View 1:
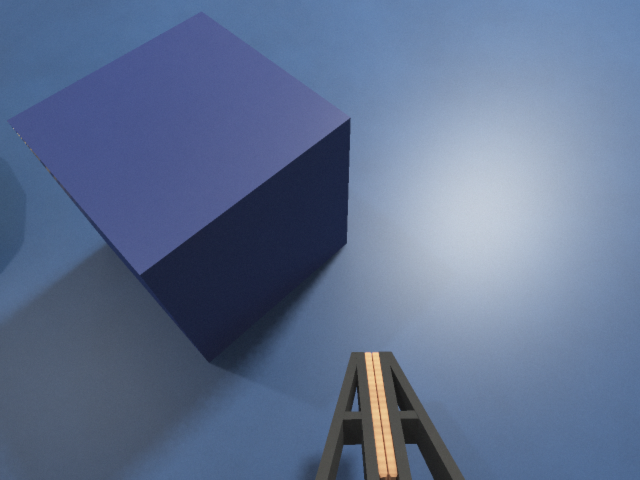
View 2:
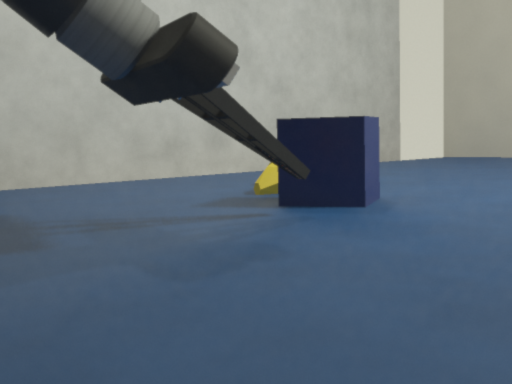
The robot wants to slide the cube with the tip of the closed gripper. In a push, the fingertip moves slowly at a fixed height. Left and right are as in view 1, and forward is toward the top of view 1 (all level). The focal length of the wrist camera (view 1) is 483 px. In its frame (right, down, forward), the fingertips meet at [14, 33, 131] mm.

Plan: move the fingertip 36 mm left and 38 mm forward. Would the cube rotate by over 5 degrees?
No
